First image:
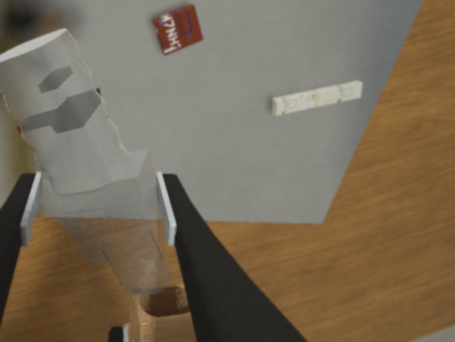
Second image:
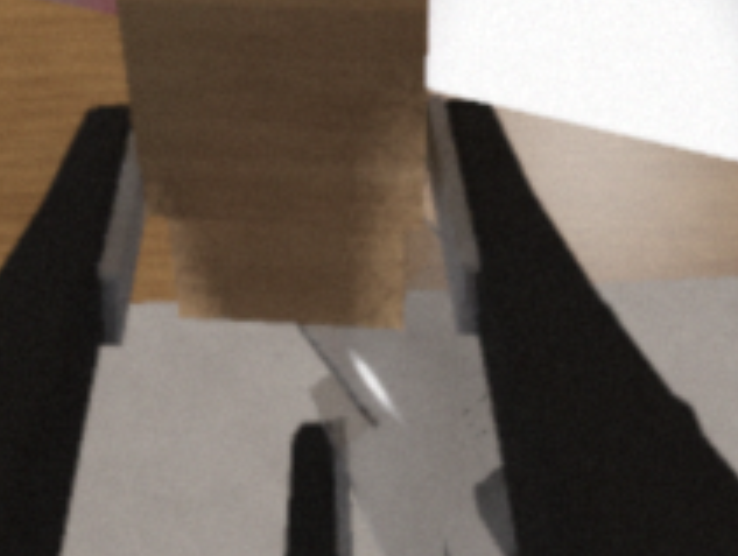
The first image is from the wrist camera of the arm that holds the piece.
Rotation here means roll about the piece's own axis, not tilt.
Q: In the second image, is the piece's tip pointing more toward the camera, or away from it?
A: Toward

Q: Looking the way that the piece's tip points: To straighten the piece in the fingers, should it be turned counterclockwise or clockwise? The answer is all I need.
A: Counterclockwise

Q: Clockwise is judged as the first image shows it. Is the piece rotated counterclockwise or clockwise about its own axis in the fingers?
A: Clockwise
